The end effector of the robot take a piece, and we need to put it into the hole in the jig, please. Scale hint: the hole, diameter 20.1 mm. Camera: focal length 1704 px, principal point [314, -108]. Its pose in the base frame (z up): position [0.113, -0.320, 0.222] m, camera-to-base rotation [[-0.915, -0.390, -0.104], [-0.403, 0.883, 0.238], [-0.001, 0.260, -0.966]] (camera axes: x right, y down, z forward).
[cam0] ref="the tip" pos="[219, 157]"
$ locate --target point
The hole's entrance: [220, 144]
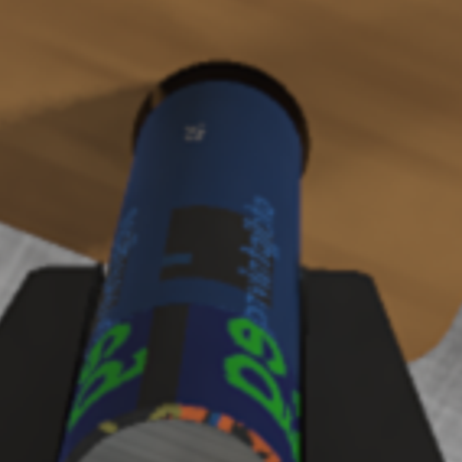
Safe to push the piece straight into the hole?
Yes. It's lined up and straight, so guide it straight in.

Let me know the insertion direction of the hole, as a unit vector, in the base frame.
[0.00, 0.00, -1.00]

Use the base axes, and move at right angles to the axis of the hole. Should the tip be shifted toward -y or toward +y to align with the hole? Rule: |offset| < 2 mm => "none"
none

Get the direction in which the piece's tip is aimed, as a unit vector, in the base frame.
[0.00, 0.00, -1.00]

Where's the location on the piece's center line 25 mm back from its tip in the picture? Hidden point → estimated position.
[205, 263]

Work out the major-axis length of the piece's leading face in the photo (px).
165

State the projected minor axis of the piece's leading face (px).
152

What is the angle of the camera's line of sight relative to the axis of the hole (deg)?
24

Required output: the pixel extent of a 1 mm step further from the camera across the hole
8.2

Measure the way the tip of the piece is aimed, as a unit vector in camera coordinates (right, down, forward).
[0.00, -0.26, 0.97]

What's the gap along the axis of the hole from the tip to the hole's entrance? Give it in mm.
3.6 mm

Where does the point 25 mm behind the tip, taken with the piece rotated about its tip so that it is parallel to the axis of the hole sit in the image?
[204, 263]
